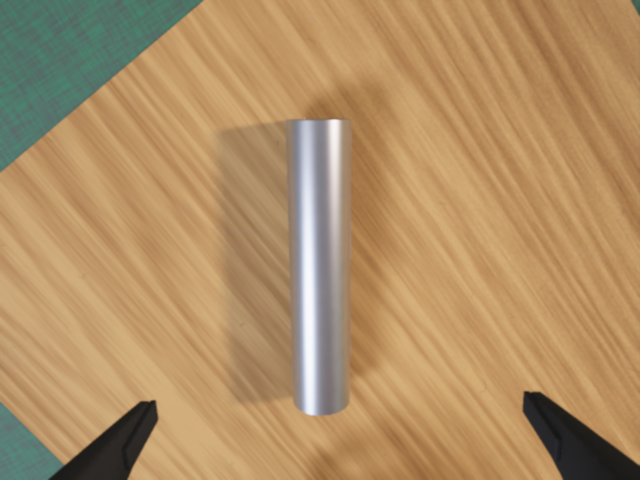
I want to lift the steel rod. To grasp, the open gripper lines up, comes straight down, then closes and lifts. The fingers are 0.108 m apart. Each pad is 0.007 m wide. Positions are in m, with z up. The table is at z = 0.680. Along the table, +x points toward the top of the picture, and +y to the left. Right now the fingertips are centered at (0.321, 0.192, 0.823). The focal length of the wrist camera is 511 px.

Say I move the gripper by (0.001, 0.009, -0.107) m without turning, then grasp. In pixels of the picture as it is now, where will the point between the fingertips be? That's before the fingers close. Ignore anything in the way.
(316, 281)

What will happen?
The fingers miss it, and close on air.
